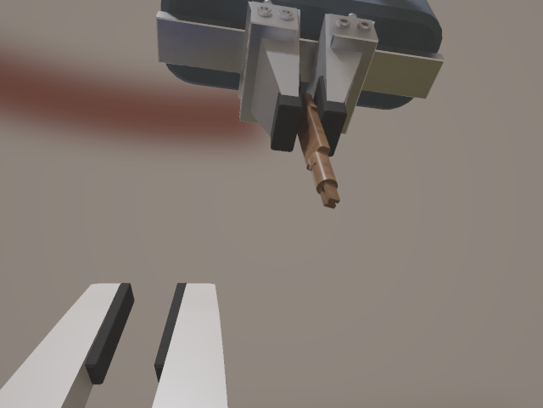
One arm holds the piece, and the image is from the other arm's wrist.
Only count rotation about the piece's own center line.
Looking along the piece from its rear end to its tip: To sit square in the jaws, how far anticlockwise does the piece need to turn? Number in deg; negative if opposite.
-17
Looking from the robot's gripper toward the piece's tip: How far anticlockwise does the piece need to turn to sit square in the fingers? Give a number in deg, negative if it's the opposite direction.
-17
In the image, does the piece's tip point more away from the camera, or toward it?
toward
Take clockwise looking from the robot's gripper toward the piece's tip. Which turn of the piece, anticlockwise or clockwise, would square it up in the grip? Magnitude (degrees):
clockwise, 17 degrees
